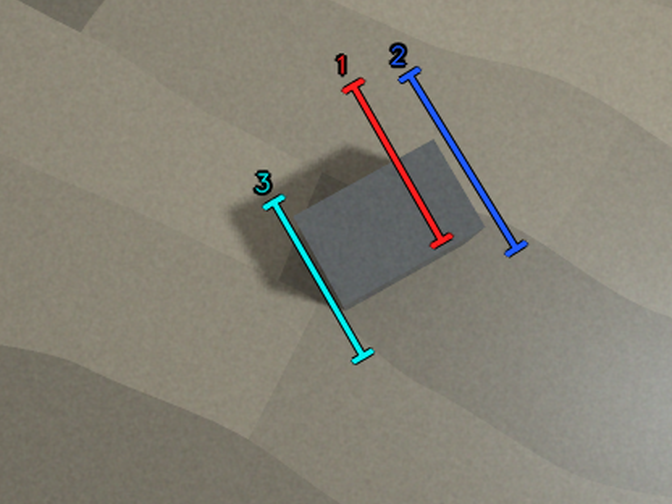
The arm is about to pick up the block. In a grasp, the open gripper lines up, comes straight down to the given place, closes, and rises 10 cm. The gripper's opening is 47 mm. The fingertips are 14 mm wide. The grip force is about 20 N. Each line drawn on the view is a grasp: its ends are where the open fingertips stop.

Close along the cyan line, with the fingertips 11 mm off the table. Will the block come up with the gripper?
Yes
